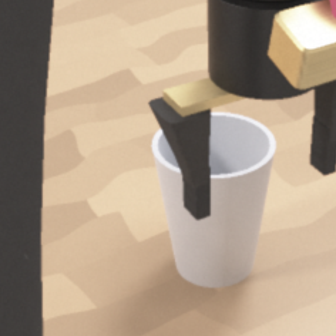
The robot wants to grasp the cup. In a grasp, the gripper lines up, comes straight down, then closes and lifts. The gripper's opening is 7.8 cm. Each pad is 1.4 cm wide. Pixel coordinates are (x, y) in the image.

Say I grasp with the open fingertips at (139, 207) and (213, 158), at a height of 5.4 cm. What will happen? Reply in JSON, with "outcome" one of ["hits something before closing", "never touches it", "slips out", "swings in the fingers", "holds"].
{"outcome": "slips out"}
